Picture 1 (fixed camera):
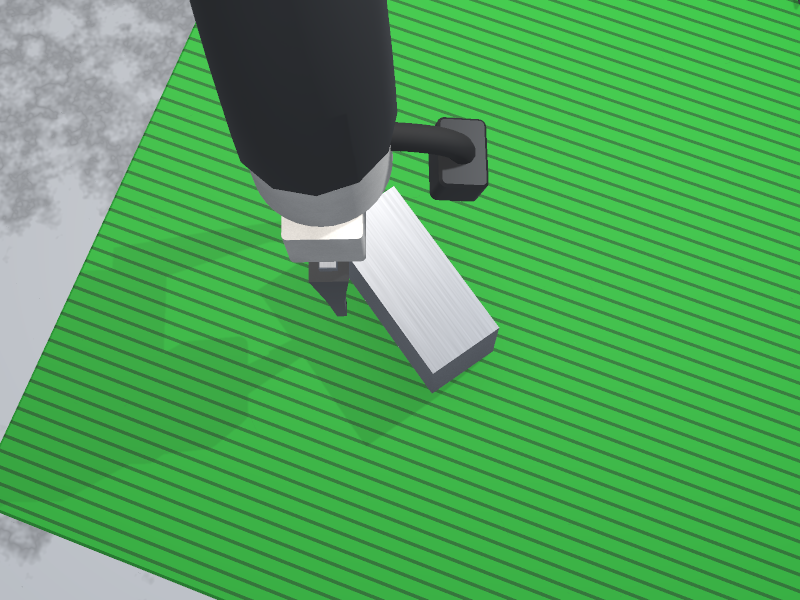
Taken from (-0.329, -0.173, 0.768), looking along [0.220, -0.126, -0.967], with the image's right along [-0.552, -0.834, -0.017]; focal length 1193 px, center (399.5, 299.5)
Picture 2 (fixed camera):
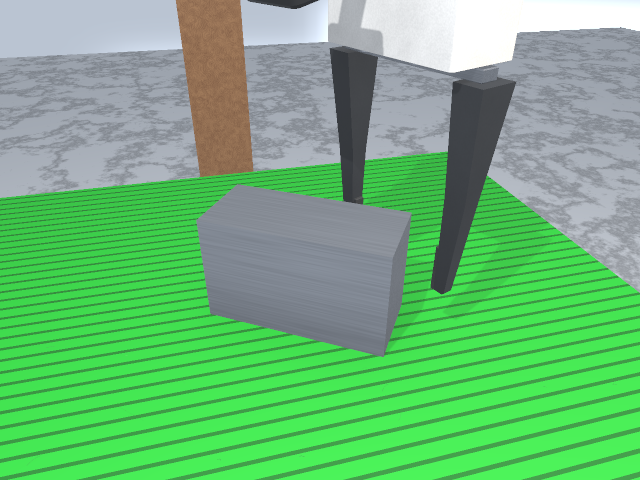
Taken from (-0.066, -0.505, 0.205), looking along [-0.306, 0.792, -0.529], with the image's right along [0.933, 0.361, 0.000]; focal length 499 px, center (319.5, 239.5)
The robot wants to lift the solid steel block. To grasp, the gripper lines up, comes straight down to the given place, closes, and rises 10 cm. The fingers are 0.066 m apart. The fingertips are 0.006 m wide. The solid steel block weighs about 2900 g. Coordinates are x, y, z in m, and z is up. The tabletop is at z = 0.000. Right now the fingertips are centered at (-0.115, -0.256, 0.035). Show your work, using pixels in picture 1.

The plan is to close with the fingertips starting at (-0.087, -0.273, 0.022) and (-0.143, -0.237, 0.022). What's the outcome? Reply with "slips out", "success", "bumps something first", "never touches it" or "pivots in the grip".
Open fingertips: (342, 210) and (342, 306)
Their height above the table: 0.022 m
Way in: clear.
The fingers overlap it by 0.046 m from their tips.
They meet a corner or a slope.
That's too steep for friction to hold.
Answer: slips out
